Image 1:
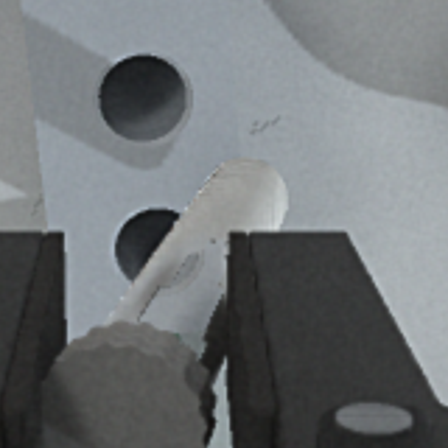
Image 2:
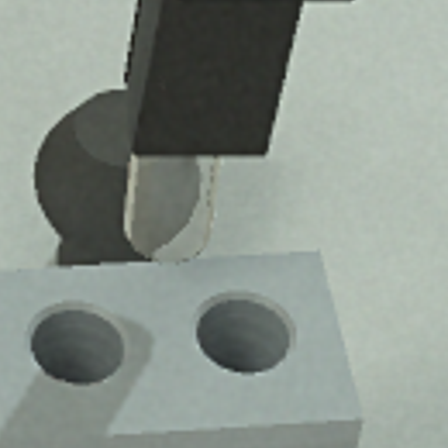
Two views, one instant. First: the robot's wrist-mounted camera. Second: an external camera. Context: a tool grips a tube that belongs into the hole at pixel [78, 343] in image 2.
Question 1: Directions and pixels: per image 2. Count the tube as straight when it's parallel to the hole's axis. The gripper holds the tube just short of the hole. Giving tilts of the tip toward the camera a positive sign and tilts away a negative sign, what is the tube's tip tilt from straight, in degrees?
-14°
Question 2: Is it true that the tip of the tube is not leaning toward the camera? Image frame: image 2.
Yes
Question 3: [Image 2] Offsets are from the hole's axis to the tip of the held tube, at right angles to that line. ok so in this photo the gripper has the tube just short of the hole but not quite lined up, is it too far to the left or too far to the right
too far to the right
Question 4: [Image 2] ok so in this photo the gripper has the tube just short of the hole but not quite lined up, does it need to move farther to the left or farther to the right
farther to the left
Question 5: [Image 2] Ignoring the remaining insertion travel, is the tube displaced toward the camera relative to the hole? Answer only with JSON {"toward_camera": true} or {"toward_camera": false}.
{"toward_camera": false}
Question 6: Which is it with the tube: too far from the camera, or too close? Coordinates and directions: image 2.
Too far from the camera, 15 mm.
